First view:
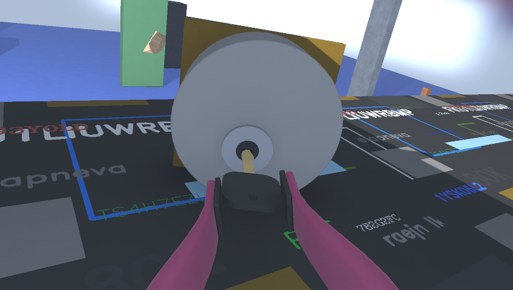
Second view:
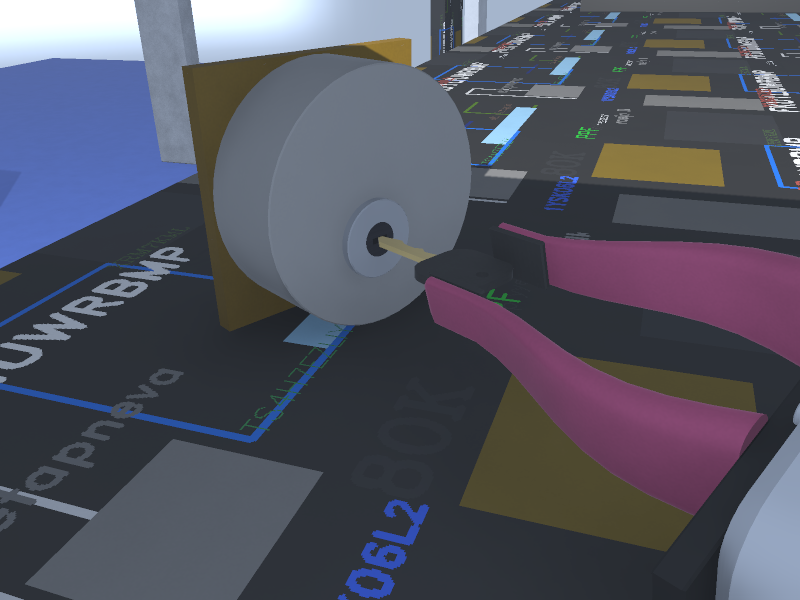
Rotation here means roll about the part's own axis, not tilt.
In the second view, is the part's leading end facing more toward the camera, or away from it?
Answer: Away

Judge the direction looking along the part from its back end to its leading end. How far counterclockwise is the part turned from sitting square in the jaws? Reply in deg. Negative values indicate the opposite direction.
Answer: -15

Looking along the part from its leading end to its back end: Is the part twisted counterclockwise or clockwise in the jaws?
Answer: Counterclockwise
